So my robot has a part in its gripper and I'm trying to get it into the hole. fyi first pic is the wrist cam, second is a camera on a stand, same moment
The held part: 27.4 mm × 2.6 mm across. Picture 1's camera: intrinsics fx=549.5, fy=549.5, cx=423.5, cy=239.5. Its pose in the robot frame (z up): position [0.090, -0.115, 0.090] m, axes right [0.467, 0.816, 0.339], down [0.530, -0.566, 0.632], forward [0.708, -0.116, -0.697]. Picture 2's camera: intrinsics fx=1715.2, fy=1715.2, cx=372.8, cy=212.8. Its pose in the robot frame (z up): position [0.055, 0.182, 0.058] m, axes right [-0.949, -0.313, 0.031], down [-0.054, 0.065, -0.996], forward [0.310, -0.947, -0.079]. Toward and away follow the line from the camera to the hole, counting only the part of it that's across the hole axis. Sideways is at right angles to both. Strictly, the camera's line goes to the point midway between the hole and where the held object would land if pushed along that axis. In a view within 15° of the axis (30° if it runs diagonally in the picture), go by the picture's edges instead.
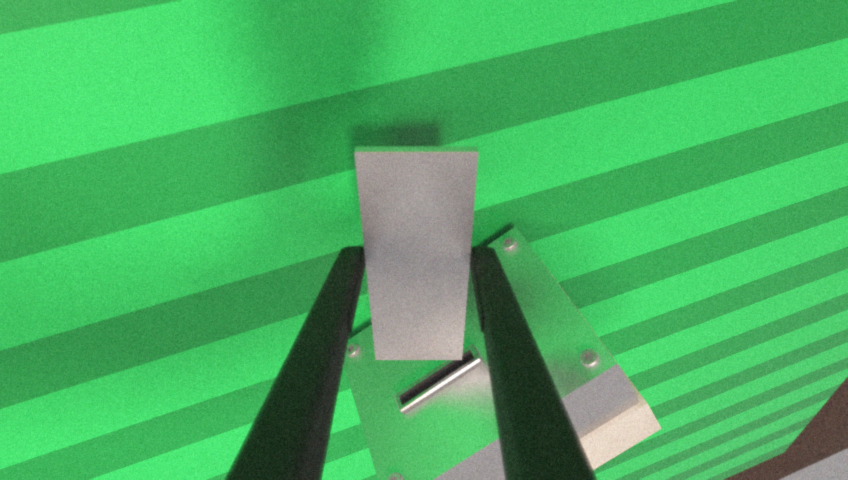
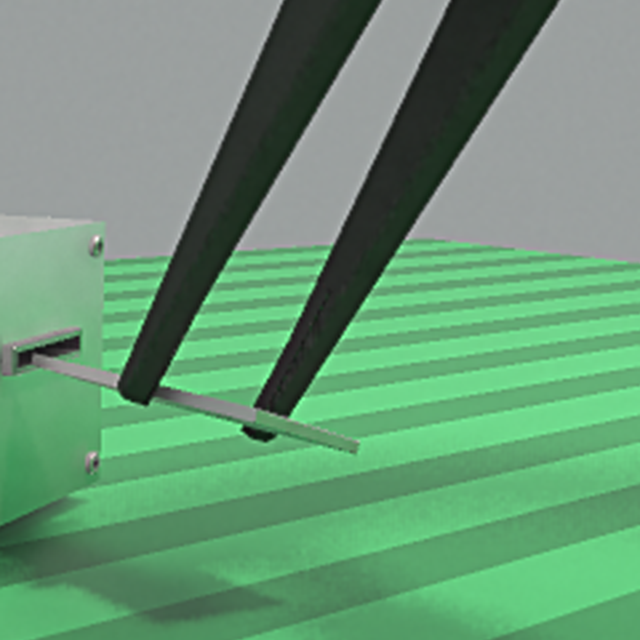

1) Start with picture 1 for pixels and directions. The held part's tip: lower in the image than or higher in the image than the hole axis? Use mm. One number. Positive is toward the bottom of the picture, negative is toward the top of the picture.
-1.7

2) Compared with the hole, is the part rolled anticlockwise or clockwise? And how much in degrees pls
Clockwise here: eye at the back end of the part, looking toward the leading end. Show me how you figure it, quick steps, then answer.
Across its leading end, its midline runs from [375, 357] to [461, 357]
Matched to the hole, that would run from [377, 369] to [458, 345]
So it's rolled about 20° clockwise
Answer: clockwise, 20°

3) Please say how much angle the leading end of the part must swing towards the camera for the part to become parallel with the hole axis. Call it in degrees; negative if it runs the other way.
13

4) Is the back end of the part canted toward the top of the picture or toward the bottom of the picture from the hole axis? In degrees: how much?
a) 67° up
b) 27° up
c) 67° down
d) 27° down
b

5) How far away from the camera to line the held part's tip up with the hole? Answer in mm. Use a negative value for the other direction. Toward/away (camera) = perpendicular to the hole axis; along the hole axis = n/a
-4.3

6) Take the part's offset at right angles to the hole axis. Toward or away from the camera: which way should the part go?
Toward the camera

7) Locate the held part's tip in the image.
[418, 357]

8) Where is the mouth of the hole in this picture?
[435, 377]

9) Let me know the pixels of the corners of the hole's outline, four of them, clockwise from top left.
[398, 396], [470, 349], [474, 358], [402, 405]

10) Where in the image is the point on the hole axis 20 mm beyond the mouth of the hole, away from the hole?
[405, 353]

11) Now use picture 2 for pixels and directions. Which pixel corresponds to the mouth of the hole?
[49, 351]

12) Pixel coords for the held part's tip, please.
[82, 374]

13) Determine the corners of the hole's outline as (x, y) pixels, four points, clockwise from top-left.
[17, 352], [79, 334], [79, 350], [17, 368]

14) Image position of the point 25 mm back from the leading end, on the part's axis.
[146, 391]

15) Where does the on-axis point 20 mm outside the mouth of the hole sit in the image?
[130, 358]

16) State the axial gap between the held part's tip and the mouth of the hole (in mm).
8.1 mm

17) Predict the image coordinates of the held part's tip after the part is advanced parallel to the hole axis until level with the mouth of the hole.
[49, 371]

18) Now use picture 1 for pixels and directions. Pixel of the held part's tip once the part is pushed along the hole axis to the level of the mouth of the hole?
[430, 366]

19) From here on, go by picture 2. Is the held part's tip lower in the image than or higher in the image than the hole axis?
lower

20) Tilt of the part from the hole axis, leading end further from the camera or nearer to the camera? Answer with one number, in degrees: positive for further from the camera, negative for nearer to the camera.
29

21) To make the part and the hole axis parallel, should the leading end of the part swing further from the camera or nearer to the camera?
nearer
